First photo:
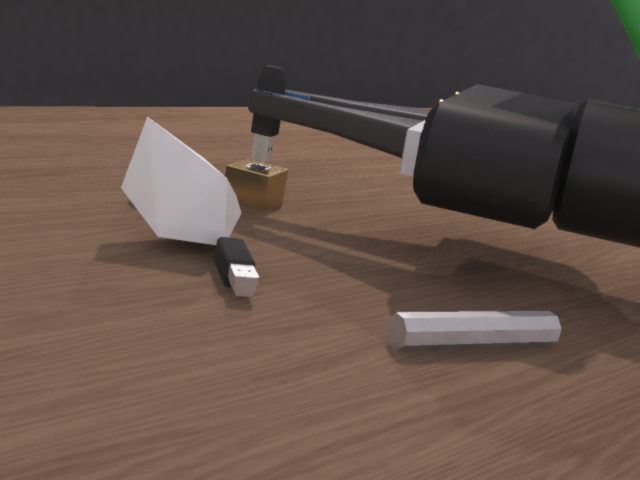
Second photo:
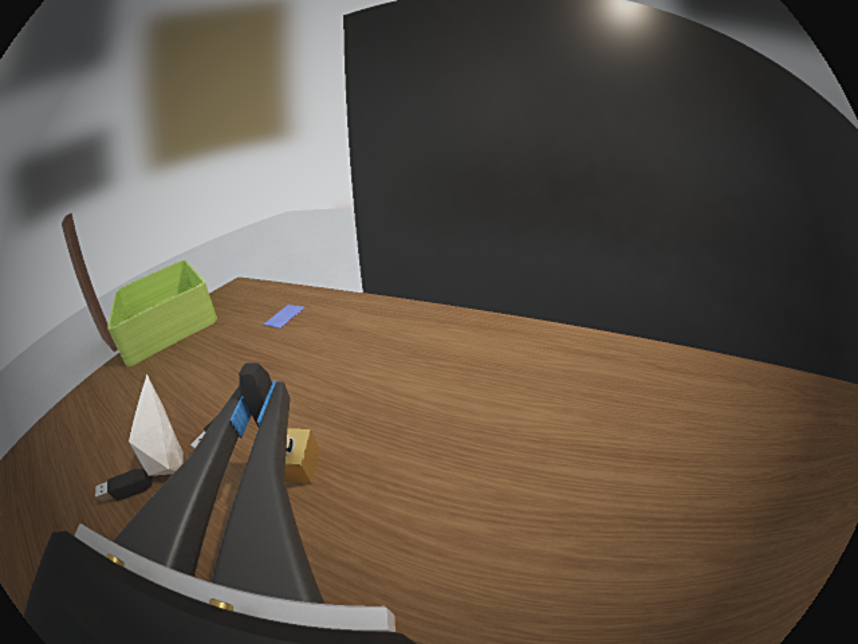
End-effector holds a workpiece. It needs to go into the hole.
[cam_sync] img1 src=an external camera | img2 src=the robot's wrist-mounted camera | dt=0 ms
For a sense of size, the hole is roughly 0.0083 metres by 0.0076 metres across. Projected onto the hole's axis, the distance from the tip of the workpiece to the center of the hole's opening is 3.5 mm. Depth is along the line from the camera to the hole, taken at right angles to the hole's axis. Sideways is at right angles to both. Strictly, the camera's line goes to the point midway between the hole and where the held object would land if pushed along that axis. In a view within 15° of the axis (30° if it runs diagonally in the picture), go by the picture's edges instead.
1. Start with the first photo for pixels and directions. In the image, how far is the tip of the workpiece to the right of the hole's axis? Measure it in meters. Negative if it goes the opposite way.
0.0007
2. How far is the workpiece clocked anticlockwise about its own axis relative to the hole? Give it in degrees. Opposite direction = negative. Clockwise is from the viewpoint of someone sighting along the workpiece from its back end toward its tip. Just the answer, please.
3.2
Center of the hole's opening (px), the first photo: [257, 166]
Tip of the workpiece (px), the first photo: [260, 159]
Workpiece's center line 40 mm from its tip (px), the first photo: [273, 70]
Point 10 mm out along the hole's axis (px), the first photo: [261, 145]
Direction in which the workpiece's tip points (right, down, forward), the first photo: [-0.16, 0.95, 0.27]
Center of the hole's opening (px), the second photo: [284, 444]
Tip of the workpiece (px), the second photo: [281, 441]
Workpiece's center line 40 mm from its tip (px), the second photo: [250, 372]
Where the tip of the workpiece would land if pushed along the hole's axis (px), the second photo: [284, 446]
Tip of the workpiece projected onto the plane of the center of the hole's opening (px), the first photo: [259, 167]
